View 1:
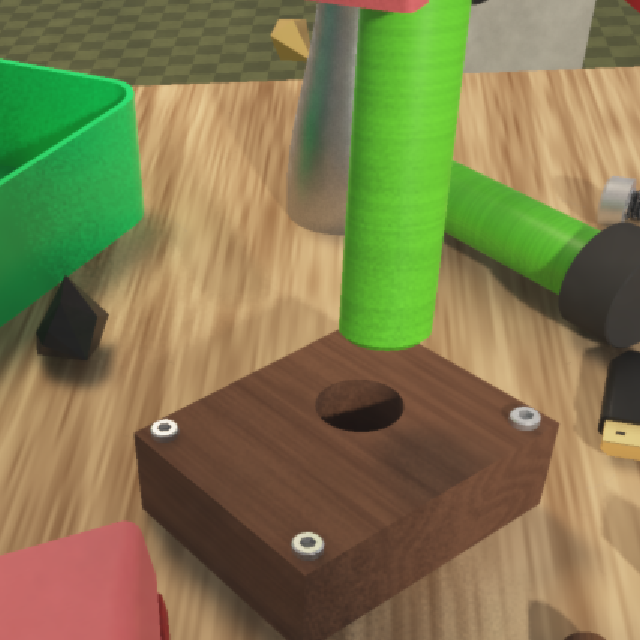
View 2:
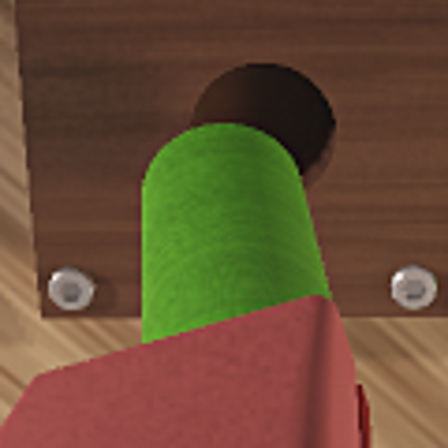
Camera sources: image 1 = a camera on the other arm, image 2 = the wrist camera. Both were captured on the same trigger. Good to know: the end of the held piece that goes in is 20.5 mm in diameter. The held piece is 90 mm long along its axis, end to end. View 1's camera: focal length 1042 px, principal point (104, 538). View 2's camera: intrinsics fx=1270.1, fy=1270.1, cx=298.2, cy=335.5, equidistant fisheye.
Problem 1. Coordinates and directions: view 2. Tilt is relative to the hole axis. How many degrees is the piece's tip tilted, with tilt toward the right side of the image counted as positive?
-8°
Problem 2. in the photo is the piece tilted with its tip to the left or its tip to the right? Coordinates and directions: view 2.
left
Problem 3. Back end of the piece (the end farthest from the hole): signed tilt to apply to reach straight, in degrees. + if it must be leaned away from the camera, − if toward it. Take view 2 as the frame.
-6°
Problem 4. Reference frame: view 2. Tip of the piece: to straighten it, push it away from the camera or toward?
Away
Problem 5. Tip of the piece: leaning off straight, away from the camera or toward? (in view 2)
Toward
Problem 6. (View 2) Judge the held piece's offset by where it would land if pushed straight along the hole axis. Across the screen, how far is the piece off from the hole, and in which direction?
4.3 mm to the left
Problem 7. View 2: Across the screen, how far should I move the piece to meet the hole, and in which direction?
4.3 mm to the right
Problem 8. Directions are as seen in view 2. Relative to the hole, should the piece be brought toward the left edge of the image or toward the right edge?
It should be brought toward the right edge.
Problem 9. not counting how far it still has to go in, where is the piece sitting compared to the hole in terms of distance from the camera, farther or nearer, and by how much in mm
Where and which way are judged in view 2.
farther, 2.2 mm
